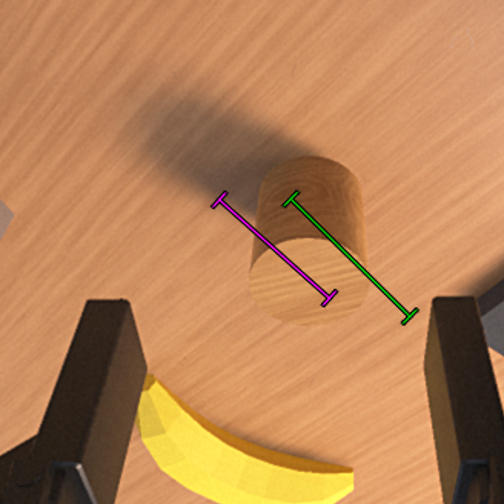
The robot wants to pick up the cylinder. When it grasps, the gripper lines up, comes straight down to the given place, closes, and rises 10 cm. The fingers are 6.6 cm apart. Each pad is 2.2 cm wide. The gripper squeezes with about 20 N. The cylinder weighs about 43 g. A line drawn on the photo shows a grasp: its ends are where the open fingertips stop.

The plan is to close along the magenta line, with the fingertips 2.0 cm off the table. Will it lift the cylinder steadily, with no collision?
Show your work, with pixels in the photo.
Open fingertips: [219, 199] and [329, 298]
Way in: clear.
The fingers overlap it by 3.1 cm from their tips.
Width at the pads: 4.0 cm
Once gripped, the pads press on it about 15° from head-on.
Weight: about 43 g
Center of mass: [310, 239], 1.5 cm horizontally from the middle of where it's gripped
The pads can hold that.
Answer: Yes
